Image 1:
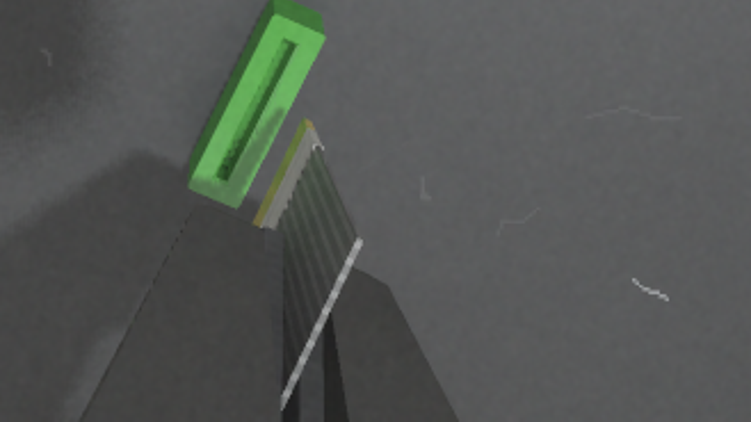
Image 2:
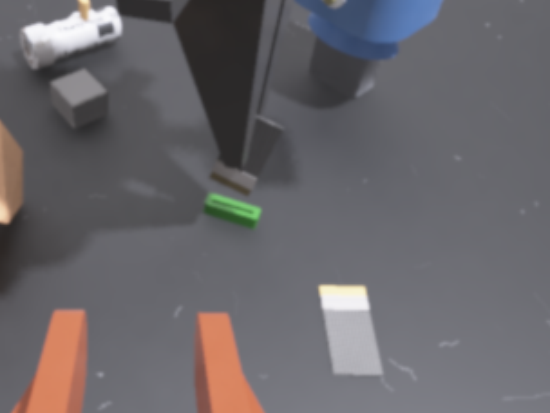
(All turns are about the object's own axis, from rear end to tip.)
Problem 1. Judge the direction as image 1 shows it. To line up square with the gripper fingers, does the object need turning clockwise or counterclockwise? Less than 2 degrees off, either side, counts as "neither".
neither

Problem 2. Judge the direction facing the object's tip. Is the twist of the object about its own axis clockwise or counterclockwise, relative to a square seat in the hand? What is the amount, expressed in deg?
0.4 degrees counterclockwise

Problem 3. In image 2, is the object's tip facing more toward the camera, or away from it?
away
